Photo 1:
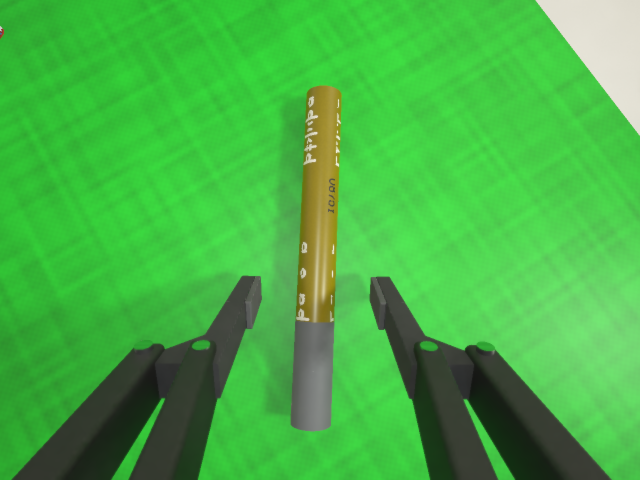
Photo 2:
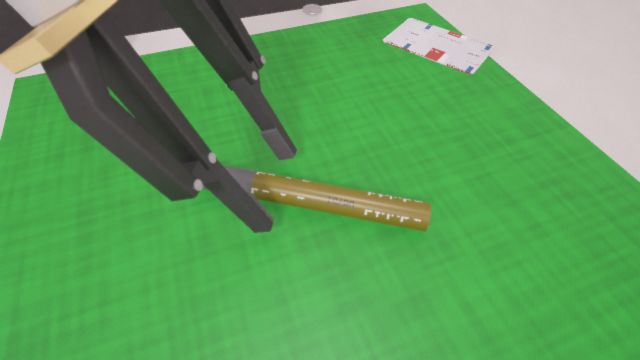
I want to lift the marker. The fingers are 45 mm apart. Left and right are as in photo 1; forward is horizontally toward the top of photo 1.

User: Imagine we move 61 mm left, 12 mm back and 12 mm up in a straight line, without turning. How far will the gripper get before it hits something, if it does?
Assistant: About 16 mm
